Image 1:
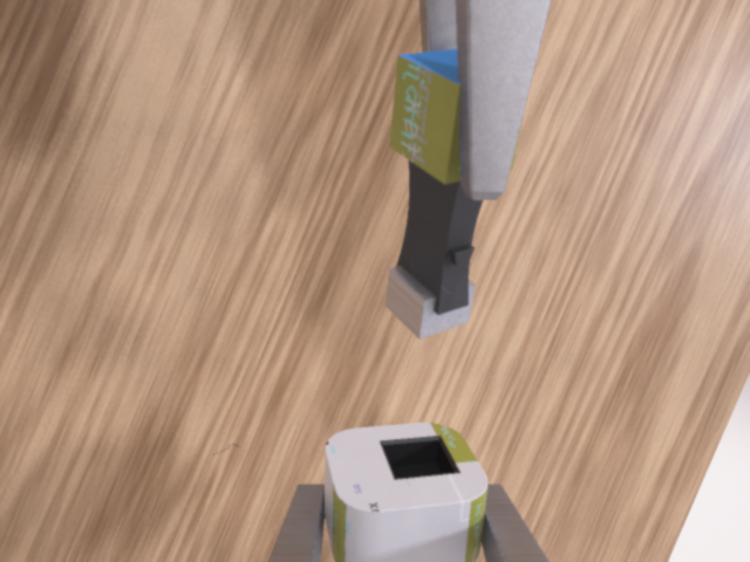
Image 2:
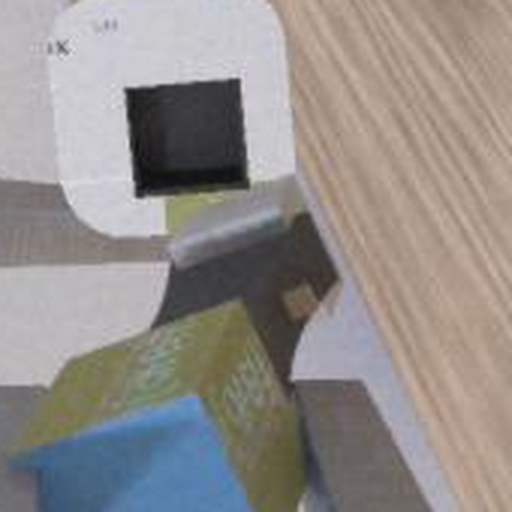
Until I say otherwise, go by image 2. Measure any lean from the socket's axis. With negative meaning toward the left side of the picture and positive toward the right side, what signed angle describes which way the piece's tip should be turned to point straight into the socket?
-13.6°
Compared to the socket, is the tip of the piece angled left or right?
Right.
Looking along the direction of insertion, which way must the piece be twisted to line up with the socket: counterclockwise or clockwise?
clockwise
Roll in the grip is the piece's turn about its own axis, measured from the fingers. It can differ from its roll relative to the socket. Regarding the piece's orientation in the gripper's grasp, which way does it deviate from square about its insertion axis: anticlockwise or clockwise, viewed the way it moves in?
Anticlockwise
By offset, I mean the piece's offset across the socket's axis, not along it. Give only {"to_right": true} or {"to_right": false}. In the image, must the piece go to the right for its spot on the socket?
{"to_right": false}
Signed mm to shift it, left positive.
7.6 mm
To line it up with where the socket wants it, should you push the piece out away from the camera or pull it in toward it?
Pull in
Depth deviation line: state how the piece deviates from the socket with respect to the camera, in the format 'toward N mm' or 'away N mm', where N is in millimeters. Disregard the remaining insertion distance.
away 1.9 mm
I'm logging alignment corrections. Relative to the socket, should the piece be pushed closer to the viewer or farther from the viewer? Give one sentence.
It should be pushed closer to the viewer.
